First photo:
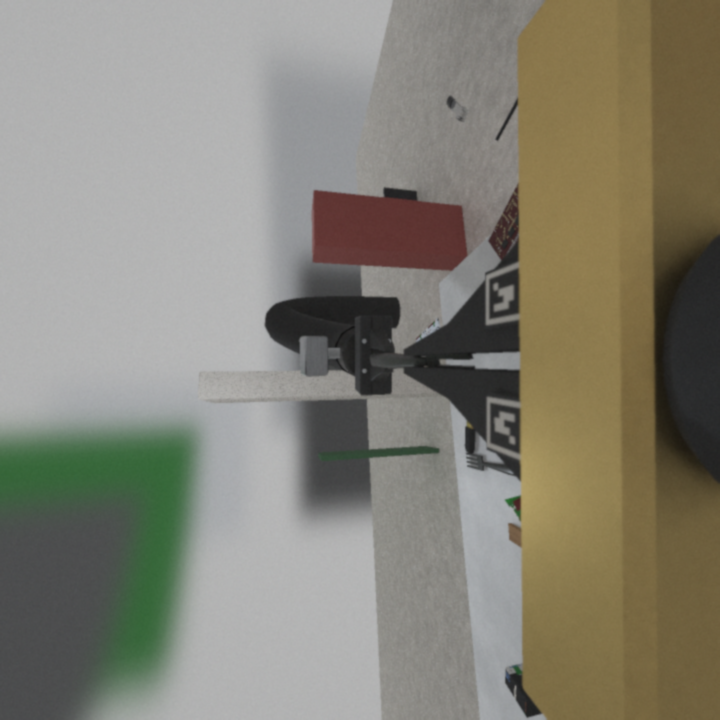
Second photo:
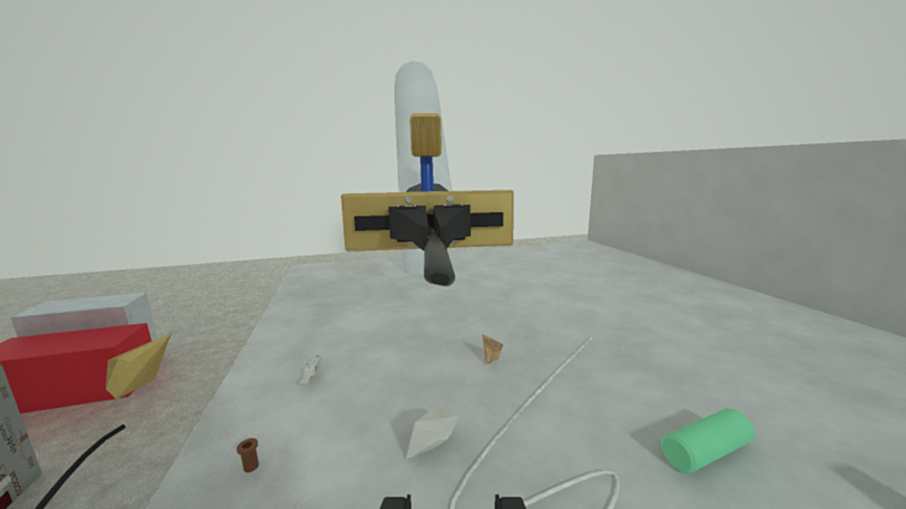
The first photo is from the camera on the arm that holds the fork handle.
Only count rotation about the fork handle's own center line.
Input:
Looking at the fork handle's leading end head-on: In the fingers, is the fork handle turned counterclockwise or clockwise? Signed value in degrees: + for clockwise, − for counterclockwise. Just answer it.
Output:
14

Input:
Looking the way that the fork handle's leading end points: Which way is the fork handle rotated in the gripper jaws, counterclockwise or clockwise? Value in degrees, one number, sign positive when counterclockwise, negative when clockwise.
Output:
14
